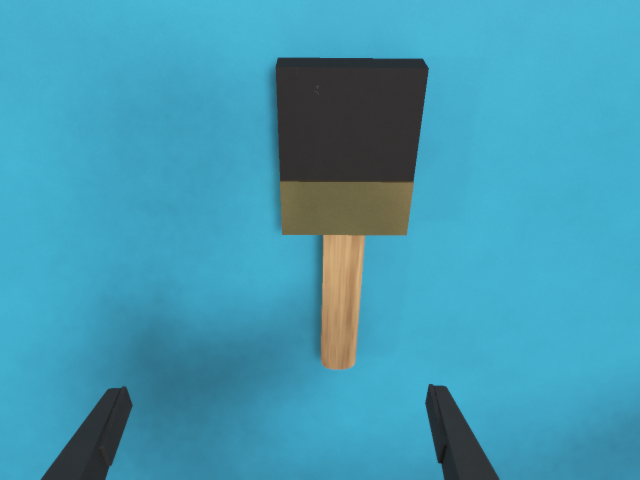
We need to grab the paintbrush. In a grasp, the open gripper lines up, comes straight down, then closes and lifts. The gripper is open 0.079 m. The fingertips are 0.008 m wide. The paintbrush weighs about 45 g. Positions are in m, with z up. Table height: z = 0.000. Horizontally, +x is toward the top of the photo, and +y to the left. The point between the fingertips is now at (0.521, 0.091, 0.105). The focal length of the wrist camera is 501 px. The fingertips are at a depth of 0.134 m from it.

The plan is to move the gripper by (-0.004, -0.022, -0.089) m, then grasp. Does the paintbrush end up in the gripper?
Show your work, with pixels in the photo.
Open fingertips: (249, 223) and (439, 222)
Their height above the table: 0.017 m
Way in: clear.
Between the pads: nothing. They close 0.004 m short of it.
Answer: No
